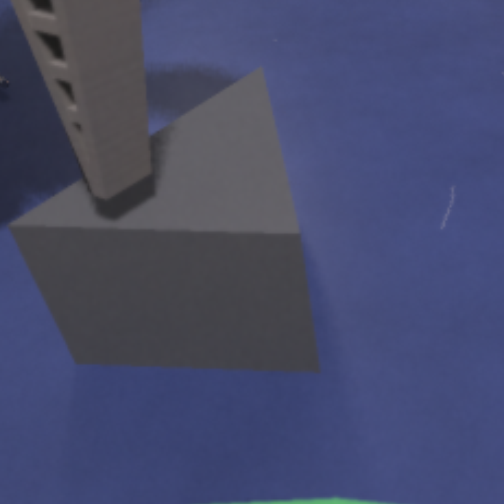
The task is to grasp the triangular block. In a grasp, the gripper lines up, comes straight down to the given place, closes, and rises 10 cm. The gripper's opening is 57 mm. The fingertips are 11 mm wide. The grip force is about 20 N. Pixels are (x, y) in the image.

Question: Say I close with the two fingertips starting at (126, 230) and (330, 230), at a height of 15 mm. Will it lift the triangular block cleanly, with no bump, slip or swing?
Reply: Yes.
